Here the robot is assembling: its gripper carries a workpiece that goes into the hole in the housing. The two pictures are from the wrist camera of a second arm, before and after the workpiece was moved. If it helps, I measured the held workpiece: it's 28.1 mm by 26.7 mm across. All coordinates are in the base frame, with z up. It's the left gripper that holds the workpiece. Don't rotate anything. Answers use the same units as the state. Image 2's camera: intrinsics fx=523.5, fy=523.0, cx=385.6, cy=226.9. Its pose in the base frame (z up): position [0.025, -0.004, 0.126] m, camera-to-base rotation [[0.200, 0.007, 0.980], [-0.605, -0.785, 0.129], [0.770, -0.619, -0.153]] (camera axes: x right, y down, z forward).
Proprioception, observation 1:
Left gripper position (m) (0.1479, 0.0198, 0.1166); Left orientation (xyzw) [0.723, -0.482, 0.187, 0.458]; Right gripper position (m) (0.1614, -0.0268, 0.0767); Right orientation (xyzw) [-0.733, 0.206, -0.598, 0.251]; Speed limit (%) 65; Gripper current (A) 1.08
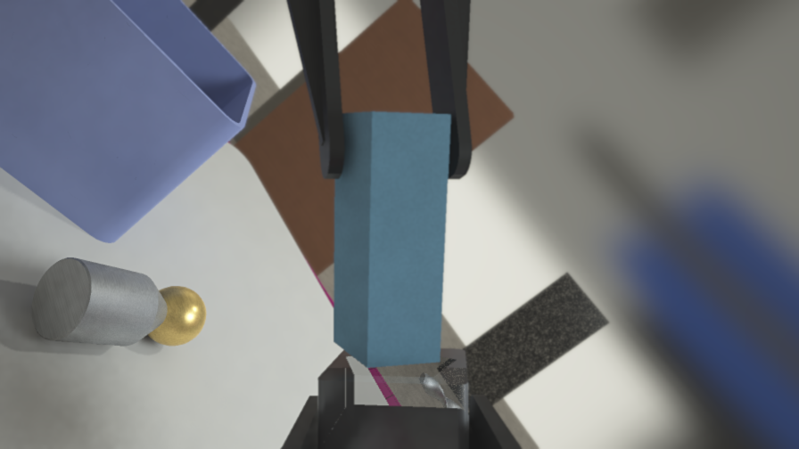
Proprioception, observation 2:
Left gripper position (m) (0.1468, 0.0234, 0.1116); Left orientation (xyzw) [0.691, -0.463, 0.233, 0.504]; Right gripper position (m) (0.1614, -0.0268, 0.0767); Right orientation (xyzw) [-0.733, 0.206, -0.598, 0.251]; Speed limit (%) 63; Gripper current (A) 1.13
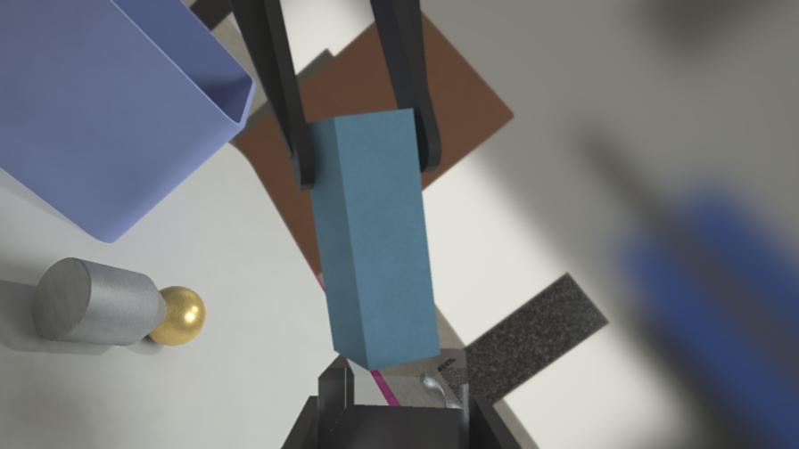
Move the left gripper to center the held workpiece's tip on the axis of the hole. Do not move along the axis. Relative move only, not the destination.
(-0.0021, -0.0014, 0.0018)
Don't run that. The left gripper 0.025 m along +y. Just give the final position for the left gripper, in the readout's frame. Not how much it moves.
(0.1468, 0.0484, 0.1116)
